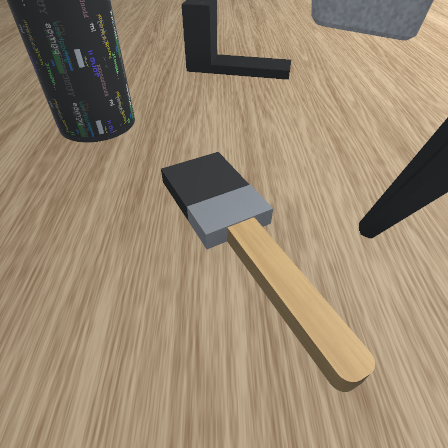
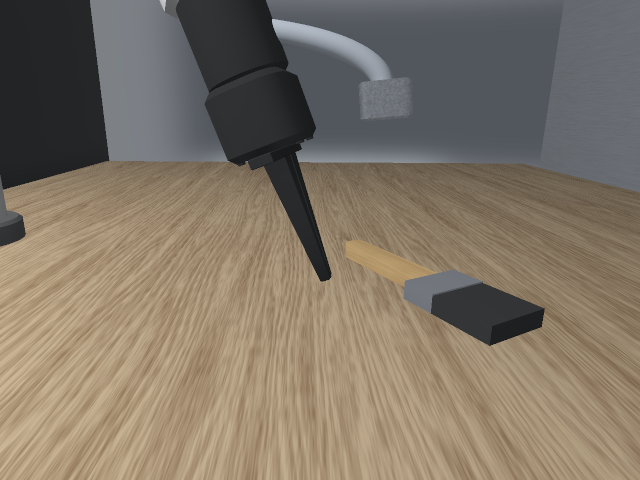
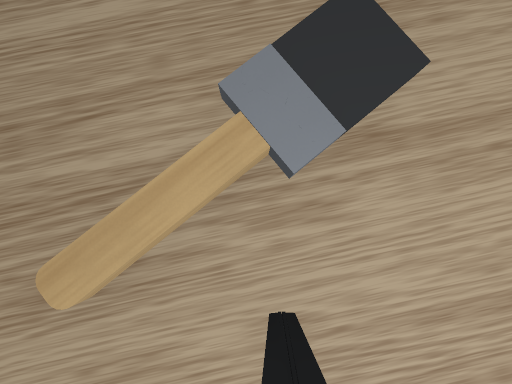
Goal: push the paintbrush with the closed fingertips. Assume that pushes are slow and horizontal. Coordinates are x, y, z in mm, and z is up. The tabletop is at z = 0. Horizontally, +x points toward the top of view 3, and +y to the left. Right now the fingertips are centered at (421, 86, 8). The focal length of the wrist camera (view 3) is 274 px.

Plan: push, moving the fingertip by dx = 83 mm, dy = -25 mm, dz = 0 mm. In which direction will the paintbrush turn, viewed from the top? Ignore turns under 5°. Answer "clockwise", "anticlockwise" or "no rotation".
anticlockwise
